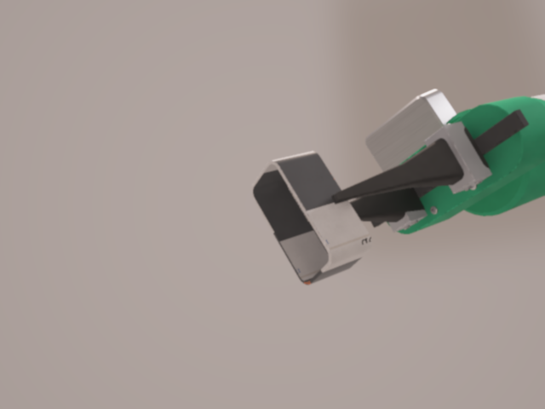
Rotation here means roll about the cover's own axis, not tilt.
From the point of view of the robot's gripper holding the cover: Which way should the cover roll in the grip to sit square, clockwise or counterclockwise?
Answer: Counterclockwise

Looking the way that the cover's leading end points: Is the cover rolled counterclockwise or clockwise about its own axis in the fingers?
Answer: Clockwise
